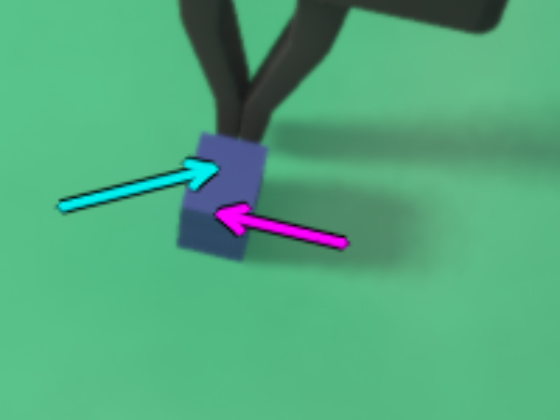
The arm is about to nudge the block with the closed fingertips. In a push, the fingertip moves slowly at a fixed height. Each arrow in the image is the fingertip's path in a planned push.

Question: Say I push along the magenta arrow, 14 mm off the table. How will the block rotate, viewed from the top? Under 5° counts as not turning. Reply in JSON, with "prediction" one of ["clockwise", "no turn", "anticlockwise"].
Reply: {"prediction": "clockwise"}
